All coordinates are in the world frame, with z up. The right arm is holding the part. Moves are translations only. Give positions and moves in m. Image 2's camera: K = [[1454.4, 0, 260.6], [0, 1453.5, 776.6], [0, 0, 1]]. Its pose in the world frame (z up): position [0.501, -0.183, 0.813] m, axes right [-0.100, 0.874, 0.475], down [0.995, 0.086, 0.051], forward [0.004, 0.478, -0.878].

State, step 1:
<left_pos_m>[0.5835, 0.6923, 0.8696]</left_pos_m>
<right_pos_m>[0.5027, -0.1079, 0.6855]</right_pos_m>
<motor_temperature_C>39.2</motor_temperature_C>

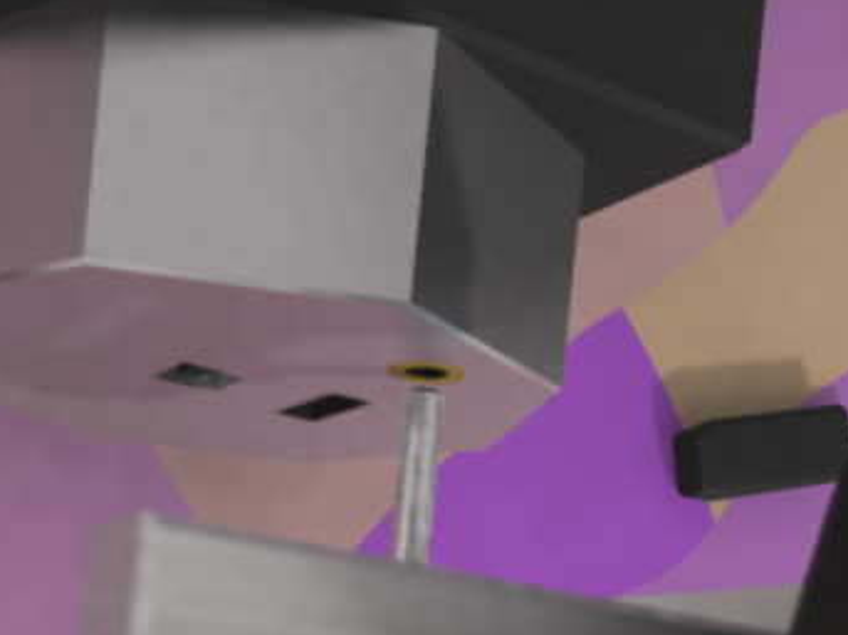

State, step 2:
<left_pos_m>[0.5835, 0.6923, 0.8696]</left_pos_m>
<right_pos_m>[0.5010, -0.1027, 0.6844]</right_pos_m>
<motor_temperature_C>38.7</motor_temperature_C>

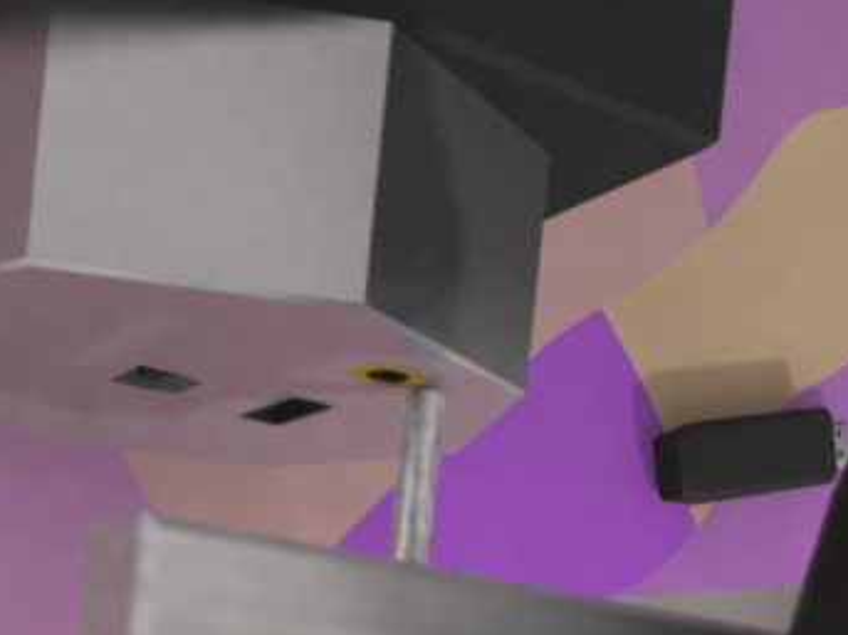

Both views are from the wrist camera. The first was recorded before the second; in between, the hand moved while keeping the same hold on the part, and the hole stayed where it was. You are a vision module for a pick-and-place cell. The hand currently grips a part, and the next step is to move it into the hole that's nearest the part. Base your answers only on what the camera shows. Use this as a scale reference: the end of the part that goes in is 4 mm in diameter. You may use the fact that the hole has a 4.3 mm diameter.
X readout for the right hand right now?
0.5010
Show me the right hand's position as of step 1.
[0.5027, -0.1079, 0.6855]
